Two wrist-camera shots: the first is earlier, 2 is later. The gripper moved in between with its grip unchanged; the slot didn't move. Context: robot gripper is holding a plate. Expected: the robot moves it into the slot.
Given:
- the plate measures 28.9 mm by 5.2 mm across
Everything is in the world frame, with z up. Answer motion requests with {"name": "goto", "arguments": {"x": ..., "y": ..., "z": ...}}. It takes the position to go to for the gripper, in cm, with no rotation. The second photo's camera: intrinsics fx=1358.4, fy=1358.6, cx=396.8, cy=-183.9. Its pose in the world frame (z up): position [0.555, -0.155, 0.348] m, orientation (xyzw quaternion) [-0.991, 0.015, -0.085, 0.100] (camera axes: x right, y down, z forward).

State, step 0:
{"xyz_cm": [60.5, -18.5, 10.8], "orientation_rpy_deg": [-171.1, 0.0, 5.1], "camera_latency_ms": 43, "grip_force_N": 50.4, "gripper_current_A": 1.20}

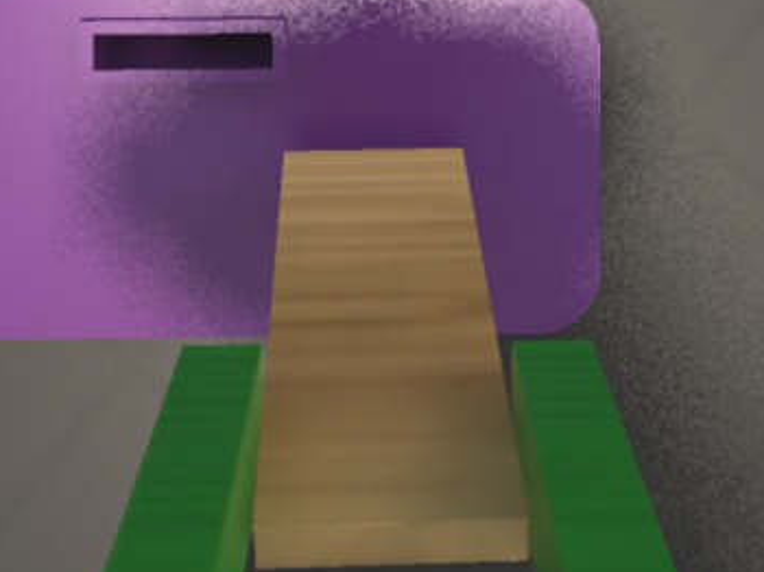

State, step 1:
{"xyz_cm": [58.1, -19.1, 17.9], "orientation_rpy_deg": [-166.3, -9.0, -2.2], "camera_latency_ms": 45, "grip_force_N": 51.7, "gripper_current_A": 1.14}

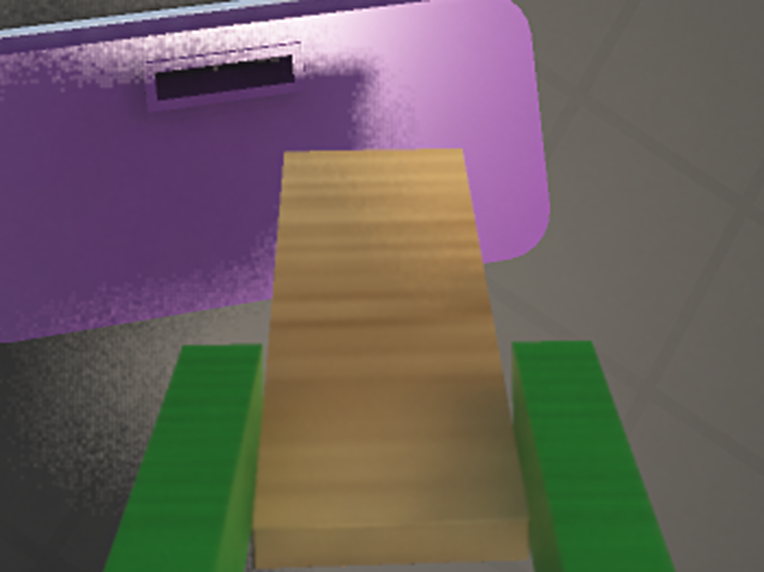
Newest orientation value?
[-166.3, -9.0, -2.2]
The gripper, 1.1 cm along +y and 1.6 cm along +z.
{"name": "goto", "arguments": {"x": 58.1, "y": -18.0, "z": 19.5}}
